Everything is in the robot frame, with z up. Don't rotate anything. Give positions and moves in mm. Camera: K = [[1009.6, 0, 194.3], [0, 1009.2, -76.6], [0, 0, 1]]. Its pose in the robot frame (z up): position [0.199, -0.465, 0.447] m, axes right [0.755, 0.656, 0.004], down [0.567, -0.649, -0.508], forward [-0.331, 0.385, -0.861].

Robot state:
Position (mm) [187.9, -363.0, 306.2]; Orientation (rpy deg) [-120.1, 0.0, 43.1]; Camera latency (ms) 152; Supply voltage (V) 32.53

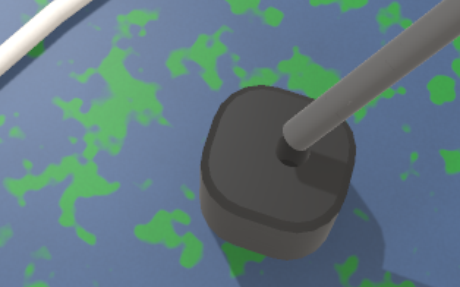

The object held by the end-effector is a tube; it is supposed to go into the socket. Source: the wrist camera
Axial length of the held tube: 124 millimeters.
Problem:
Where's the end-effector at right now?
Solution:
[187.9, -363.0, 306.2]

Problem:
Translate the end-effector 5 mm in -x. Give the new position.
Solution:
[182.9, -363.0, 306.2]

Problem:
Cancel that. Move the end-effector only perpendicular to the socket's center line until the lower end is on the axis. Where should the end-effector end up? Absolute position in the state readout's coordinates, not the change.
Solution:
[188.3, -363.5, 306.2]
